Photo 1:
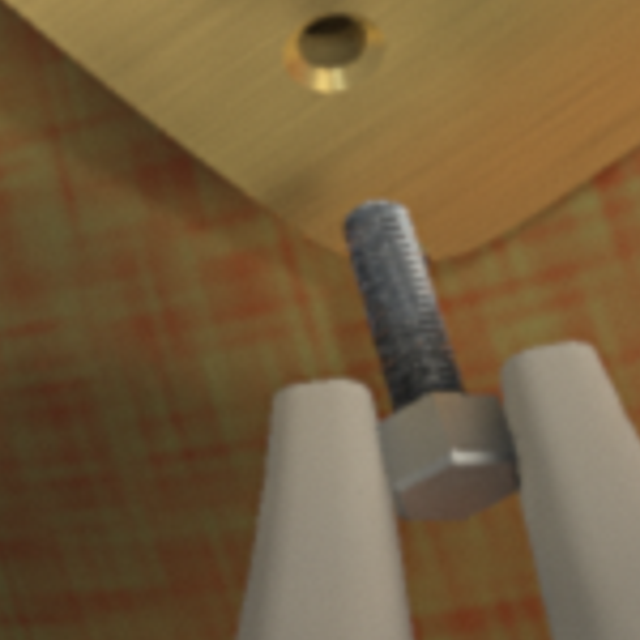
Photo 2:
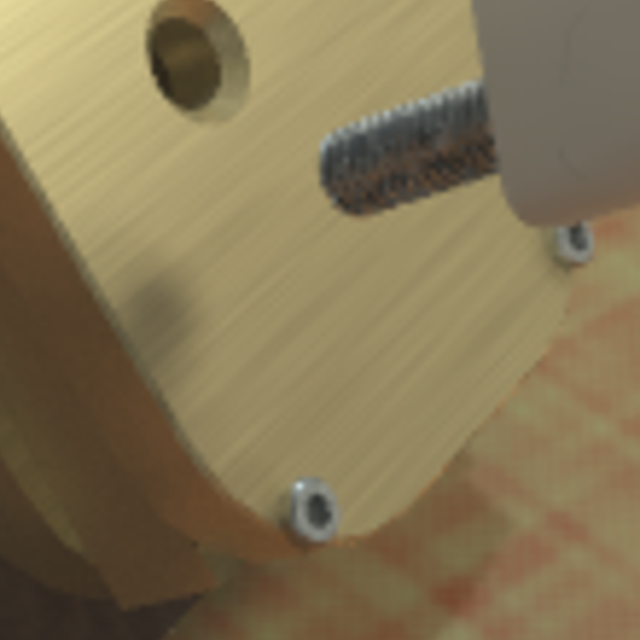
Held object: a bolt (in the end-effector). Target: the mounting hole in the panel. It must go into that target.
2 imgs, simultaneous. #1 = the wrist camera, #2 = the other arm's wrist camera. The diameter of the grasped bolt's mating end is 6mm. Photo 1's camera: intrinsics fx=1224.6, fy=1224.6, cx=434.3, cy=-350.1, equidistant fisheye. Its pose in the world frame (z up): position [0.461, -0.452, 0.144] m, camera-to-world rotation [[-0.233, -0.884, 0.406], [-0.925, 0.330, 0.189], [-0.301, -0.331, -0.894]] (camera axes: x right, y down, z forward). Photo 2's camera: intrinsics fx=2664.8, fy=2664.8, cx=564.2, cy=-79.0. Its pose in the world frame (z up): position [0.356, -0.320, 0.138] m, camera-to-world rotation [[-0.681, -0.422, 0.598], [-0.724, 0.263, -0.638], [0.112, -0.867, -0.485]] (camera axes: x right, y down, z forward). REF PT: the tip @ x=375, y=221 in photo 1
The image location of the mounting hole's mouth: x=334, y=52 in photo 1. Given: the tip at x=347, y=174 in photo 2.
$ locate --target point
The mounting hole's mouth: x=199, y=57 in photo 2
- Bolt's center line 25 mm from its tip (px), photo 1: x=447, y=453
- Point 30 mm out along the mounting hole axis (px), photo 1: x=401, y=312
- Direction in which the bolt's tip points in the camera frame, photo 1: [-0.24, -0.35, 0.90]
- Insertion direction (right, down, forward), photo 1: [-0.22, -0.36, 0.91]
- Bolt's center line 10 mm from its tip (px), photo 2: x=467, y=133
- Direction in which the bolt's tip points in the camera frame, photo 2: [-0.77, 0.30, 0.56]
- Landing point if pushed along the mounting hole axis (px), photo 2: x=225, y=217
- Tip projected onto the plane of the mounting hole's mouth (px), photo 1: x=353, y=135
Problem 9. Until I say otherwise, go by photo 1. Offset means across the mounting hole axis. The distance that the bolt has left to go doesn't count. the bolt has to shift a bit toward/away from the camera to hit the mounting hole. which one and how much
toward, 11 mm
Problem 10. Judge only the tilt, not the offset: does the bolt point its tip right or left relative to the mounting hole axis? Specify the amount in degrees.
Left, 1 deg
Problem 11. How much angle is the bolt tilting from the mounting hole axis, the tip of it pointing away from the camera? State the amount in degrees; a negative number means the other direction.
0
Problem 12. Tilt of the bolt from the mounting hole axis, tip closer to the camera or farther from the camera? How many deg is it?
0 deg
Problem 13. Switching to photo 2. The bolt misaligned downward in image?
Yes
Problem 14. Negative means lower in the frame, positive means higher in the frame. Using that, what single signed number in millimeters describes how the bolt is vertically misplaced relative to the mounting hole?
-10 mm
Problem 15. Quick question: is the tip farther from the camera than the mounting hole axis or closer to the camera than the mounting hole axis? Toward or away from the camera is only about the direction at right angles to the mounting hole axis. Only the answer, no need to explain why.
Closer
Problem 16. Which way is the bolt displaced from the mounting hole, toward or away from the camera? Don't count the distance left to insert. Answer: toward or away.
toward
